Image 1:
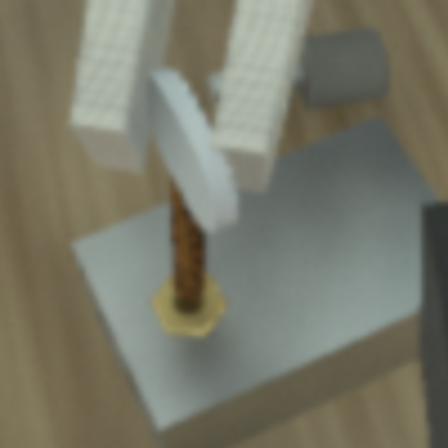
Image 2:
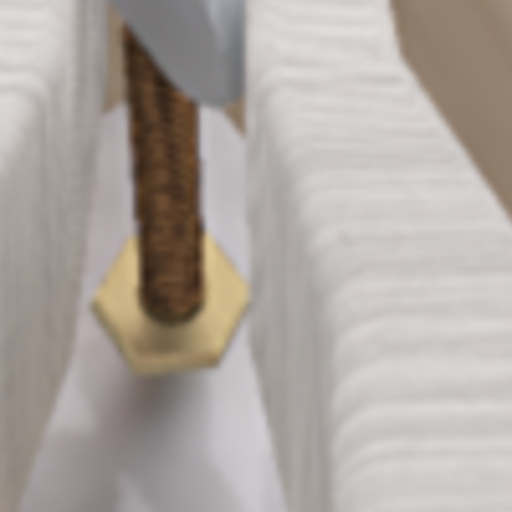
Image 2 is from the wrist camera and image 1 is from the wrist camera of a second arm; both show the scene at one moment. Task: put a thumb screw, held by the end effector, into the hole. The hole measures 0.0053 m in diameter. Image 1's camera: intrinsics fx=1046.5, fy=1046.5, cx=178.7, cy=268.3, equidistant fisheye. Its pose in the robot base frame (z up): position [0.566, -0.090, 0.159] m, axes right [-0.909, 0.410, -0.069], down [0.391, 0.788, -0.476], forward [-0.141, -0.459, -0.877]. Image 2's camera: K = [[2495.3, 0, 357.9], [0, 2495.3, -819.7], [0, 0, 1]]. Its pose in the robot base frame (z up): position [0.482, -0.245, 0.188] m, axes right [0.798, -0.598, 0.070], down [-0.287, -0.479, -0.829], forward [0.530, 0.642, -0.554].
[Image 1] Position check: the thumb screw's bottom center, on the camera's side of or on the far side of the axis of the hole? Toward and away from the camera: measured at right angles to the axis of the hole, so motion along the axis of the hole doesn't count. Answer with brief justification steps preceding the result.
Image 1: bottom at (189, 285), hole at (188, 300)
Image 2: bottom at (172, 284), hole at (172, 292)
Let g be the gap along the axis, d the offset away from image 1's camera, and s the offset to the right in image 1
s ≈ 0.3 mm
In image 1 it looks 2.2 mm out along the axis: 0.45 g + 0.89 d = 2.2
In image 2 it looks 0.6 mm out along the axis: 0.53 g - 0.8 d - 0.26 s = 0.6
Solving: g = 2.8 mm, d = 1.0 mm
=> far side
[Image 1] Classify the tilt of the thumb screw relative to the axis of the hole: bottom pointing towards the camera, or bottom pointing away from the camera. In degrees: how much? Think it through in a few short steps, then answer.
If it were straight, the thumb screw would be seen about 28° from end-on
It's seen about 27° from end-on
Its top leans 28 - 27 = 1° towards the camera, so its bottom points away from the camera
=> away, 1 deg
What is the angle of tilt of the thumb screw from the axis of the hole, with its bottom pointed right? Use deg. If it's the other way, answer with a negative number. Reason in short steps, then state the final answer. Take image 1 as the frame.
Bottom at (189, 285)
30 mm back along its center line: (189, 176)
If it were straight, that would be at (174, 174)
The difference has a component of 14.2 px right
At about 8.03 px/mm, that's 14.2 / 8.03 = 1.8 mm
Its top leans asin(1.8 / 30) = 3° that way, so its bottom points left
=> -3
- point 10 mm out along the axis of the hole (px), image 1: (184, 269)
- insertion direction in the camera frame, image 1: [0.07, 0.48, 0.88]
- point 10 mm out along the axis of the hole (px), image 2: (176, 211)
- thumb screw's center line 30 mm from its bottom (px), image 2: (157, 17)
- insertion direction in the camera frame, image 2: [-0.07, 0.83, 0.55]
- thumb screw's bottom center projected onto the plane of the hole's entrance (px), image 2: (171, 306)
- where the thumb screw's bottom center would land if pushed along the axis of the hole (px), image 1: (190, 294)
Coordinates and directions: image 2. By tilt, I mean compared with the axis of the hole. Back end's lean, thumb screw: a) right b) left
b
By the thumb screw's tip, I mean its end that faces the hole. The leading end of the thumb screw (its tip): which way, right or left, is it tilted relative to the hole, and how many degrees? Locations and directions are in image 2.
Right, 4°
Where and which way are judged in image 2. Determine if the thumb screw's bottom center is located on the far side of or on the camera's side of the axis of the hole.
camera's side
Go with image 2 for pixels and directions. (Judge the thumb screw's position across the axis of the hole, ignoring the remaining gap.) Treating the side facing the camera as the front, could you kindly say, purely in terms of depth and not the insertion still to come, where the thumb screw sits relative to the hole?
In front of it
